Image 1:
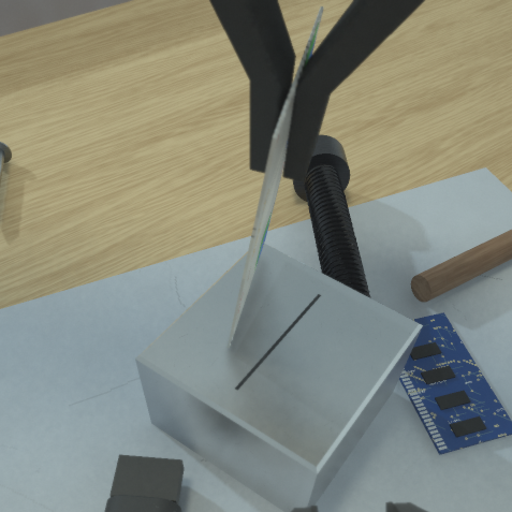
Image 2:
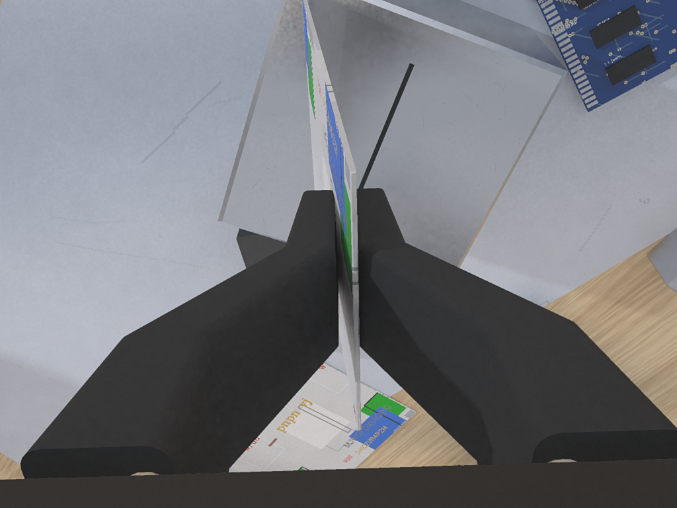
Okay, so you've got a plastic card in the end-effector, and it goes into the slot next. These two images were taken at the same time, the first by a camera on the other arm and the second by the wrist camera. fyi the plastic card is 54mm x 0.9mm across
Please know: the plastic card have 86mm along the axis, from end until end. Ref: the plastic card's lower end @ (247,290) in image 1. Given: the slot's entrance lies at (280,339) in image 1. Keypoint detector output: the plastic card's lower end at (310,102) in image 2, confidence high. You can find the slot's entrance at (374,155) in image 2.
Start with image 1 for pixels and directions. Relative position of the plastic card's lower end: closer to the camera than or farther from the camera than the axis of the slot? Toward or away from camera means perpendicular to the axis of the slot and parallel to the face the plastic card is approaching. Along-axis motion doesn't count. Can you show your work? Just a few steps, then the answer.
Image 1: tip at (247,290), slot at (280,339)
Image 2: tip at (310,102), slot at (374,155)
Let g be the gap along the axis, d the offset away from image 1's camera, and s the offset to the right in image 1
s ≈ -13.4 mm
In image 1 it looks 16.7 mm out along the axis: 0.63 g + 0.78 d + 0.04 s = 16.7
In image 2 it looks -14.5 mm out along the axis: 0.41 g - 0.9 d - 0.14 s = -14.5
Solving: g = 3.1 mm, d = 19.6 mm
Final answer: farther
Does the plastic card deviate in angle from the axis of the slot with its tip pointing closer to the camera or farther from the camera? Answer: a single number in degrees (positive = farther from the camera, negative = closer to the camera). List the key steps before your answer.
Tip at (247,290)
50 mm back along its center line: (272,185)
If it were straight, that would be at (251,171)
The difference has a component of 10.0 px closer to the camera
At about 2.14 px/mm, that's 10.0 / 2.14 = 4.7 mm
Its tail end leans asin(4.7 / 50) = 5° that way, so its tip points farther from the camera
Final answer: 5
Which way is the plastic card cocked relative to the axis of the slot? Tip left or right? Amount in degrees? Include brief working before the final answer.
Tip at (247,290)
50 mm back along its center line: (272,185)
If it were straight, that would be at (251,171)
The difference has a component of 22.4 px right
At about 3.37 px/mm, that's 22.4 / 3.37 = 6.6 mm
Its tail end leans asin(6.6 / 50) = 8° that way, so its tip points left
Final answer: left, 8°
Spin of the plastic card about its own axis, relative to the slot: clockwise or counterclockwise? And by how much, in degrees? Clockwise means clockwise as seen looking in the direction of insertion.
counterclockwise, 21°
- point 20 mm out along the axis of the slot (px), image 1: (284,301)
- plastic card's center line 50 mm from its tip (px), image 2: (331,202)
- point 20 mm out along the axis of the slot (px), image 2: (375,187)
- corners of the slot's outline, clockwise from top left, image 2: (408,66), (413,68), (345,231), (341,230)
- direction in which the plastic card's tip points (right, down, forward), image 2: [-0.12, -0.60, 0.79]
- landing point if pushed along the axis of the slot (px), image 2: (311,98)
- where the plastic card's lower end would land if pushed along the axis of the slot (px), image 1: (247,296)
